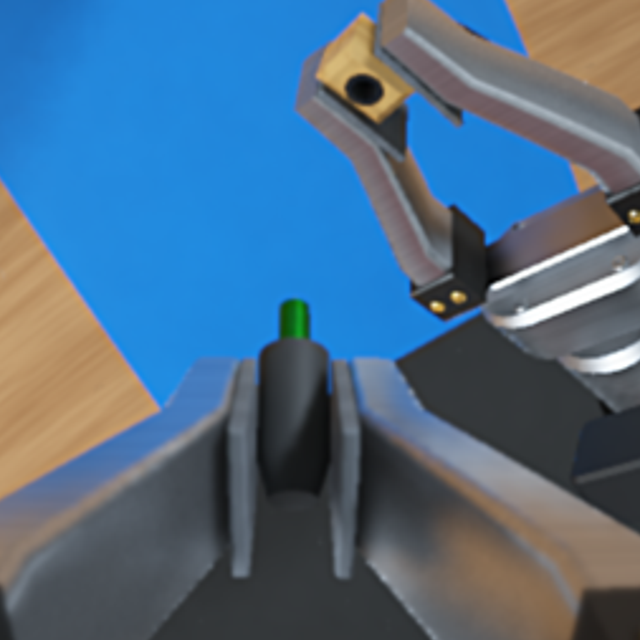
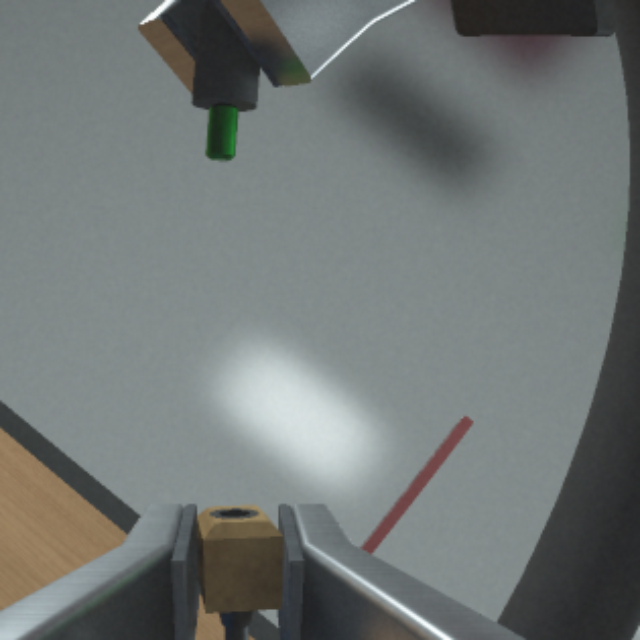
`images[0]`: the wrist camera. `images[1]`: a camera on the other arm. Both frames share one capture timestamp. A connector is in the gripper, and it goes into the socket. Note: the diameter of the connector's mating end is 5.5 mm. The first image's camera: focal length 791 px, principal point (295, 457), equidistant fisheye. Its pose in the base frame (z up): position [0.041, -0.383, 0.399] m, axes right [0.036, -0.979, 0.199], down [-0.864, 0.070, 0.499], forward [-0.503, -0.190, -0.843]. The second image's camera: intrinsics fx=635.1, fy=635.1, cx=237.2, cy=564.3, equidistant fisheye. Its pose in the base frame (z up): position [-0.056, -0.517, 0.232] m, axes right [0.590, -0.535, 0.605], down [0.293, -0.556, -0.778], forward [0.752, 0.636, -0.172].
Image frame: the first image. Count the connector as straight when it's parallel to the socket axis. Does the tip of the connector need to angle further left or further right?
Further right
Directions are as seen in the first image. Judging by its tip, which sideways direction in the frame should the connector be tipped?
Right
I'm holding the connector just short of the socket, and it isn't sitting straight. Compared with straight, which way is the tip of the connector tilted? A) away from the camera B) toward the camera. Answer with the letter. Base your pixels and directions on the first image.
B
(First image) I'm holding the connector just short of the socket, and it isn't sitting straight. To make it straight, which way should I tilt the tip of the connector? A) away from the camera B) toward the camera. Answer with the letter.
A
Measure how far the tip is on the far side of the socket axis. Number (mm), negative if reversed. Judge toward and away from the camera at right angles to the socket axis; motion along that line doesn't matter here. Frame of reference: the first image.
0.9
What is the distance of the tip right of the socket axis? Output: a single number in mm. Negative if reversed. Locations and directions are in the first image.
-1.6
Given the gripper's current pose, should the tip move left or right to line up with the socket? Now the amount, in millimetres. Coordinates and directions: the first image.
Right, 1.6 mm
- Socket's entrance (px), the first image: (364, 90)
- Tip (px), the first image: (294, 304)
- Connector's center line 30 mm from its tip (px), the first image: (293, 460)
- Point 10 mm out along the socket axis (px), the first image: (357, 114)
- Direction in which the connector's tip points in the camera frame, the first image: [0.01, -0.91, 0.42]
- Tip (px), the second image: (220, 159)
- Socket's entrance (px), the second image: (234, 513)
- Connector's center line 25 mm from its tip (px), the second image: (229, 38)
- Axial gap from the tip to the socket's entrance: 67.2 mm
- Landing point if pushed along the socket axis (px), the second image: (225, 512)
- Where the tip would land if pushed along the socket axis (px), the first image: (356, 91)
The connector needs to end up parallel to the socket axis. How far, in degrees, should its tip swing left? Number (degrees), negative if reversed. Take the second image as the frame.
-5
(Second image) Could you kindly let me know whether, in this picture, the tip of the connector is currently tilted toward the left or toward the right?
The tip is tilted toward the left.
